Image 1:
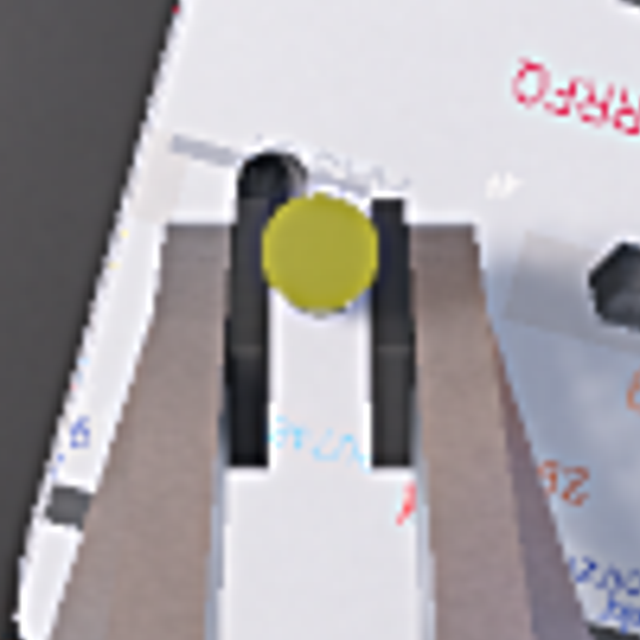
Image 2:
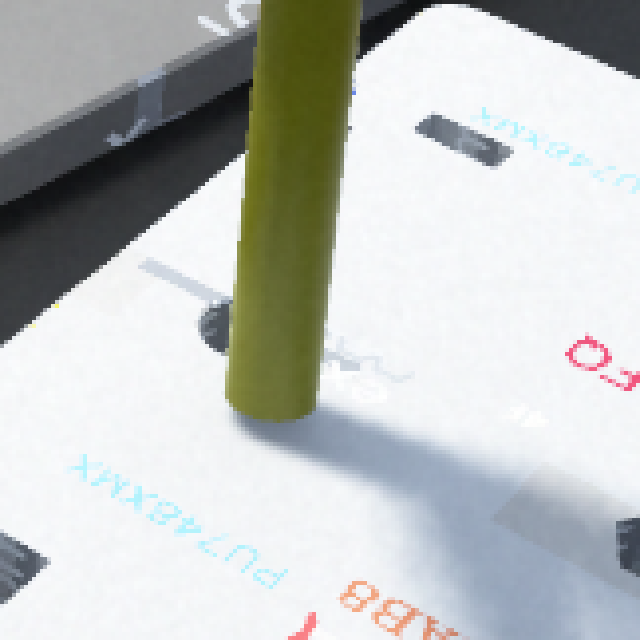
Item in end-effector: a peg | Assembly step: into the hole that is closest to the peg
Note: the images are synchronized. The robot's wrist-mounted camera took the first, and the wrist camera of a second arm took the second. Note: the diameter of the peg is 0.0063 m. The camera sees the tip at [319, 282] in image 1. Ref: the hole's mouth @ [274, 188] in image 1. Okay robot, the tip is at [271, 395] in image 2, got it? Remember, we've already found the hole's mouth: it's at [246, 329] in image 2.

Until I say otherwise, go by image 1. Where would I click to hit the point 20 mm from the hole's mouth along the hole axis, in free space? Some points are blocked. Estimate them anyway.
[297, 195]

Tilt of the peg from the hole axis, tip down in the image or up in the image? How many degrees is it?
Down, 5.2 degrees

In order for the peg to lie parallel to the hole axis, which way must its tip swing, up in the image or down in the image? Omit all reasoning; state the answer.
Up

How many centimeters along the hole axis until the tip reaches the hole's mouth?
0.15 cm

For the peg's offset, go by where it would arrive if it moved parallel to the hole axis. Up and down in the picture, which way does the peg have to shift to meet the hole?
Up

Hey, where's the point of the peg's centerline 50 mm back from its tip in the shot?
[319, 264]

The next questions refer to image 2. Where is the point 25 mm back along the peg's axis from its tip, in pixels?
[304, 63]

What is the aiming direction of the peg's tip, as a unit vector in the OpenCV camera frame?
[0.00, 0.88, 0.48]

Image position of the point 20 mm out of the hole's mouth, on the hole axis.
[295, 95]

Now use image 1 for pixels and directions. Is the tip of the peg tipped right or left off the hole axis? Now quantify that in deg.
Right, 6.2 degrees

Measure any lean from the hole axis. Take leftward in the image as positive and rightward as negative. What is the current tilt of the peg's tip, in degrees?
-6.2°

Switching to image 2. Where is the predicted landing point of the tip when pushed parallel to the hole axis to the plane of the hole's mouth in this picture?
[267, 412]

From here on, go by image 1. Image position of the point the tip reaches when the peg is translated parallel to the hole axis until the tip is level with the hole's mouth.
[318, 280]
